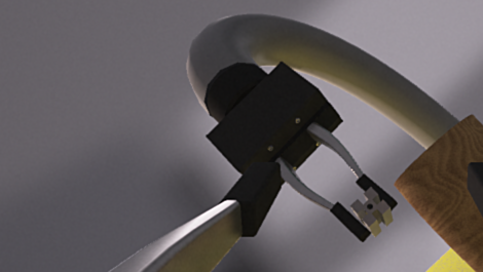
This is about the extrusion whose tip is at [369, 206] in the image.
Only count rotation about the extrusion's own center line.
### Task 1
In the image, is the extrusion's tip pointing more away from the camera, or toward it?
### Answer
Toward

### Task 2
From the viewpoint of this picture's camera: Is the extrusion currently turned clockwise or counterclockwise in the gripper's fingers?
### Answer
Clockwise
